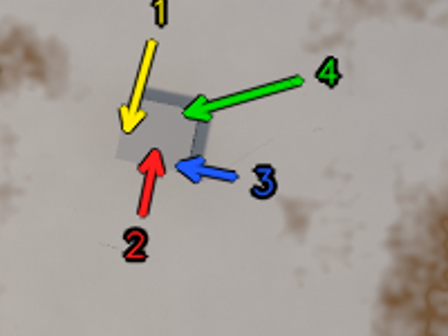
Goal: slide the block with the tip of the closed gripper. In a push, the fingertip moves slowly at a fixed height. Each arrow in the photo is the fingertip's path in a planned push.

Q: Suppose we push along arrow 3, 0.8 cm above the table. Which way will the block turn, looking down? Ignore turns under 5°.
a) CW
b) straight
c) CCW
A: a
